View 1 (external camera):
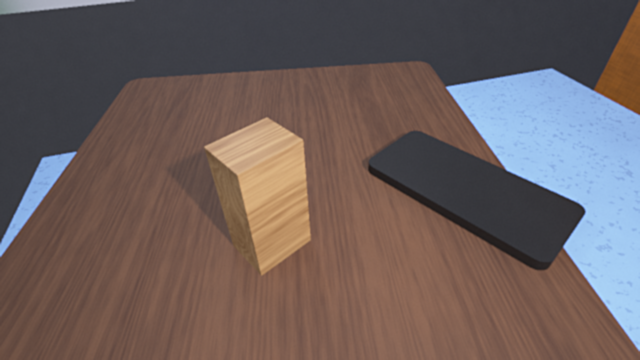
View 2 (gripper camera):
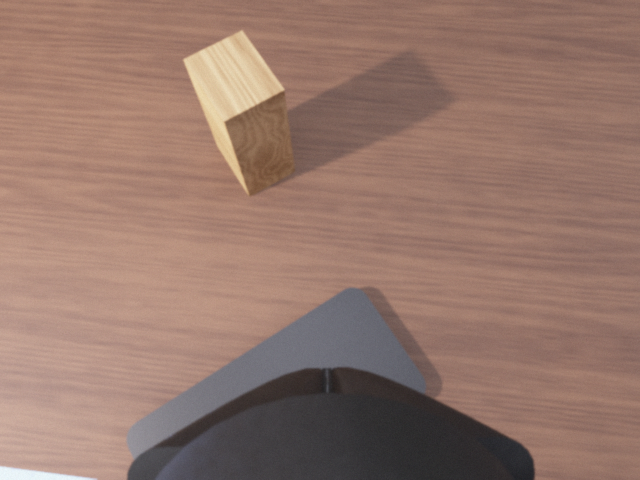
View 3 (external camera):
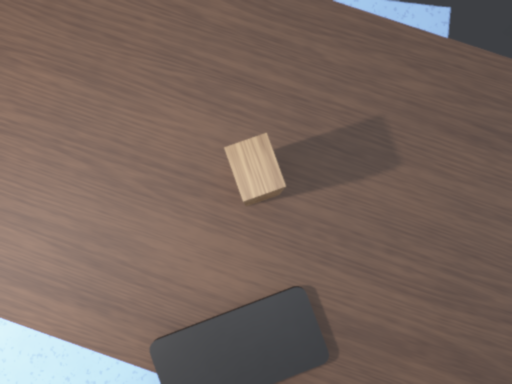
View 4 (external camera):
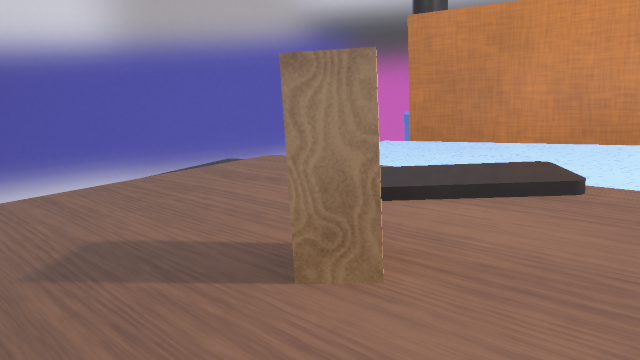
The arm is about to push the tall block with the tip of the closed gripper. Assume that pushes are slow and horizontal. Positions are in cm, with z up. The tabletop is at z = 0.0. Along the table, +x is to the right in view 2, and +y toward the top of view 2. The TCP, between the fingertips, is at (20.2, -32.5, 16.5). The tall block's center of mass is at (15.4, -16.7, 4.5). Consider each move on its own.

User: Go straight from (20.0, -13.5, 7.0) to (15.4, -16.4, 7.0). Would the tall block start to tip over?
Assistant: Yes

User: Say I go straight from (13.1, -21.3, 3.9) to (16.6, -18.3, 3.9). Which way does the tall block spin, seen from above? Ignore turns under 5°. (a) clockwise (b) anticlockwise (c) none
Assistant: b

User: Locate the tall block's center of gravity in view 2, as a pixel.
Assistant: (246, 122)
